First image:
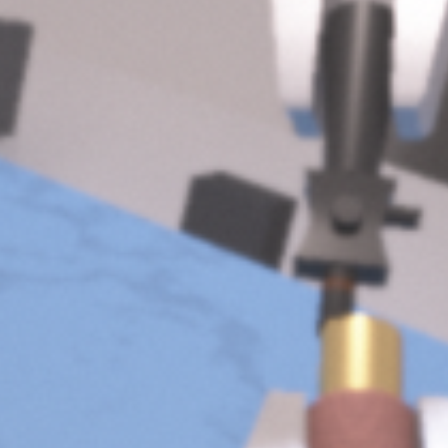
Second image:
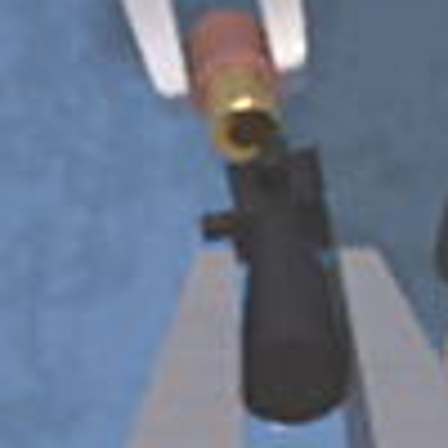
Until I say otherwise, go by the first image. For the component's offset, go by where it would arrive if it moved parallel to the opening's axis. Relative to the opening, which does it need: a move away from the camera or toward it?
toward

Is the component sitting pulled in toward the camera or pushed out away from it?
Pushed out away from the camera, 2.2 mm.

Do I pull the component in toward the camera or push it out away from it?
Pull it in toward the camera, 2.2 mm.

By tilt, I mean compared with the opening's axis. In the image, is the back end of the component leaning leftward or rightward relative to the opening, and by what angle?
Rightward, 5°

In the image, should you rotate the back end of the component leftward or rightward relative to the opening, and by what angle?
Leftward, 5°

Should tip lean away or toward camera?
toward

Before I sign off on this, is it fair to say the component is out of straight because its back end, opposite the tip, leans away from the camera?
No

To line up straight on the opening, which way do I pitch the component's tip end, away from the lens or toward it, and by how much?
Toward the lens, 7°

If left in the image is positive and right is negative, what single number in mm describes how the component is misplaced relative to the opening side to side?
+3.4 mm
